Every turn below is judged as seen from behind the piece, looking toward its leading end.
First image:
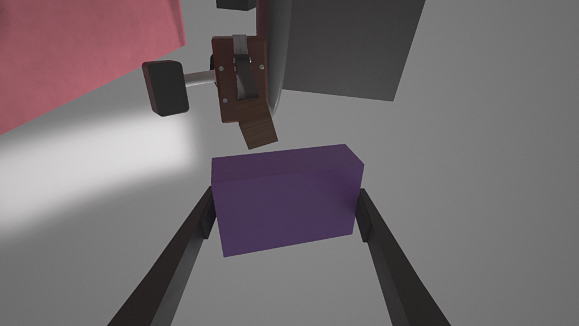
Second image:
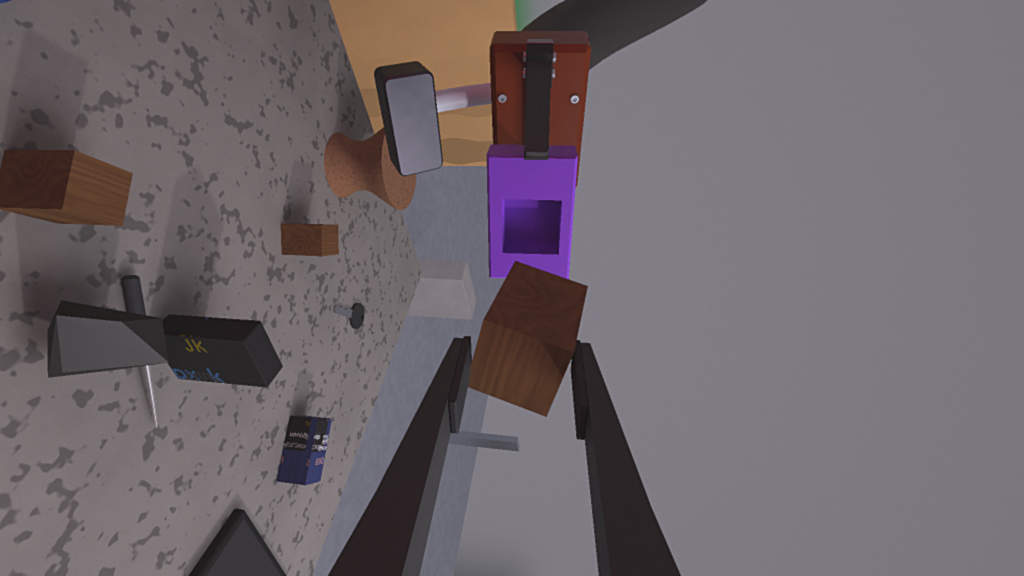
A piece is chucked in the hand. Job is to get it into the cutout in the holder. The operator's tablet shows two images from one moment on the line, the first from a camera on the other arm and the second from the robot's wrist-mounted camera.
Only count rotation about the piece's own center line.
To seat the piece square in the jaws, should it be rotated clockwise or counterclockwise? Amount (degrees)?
counterclockwise, 14°
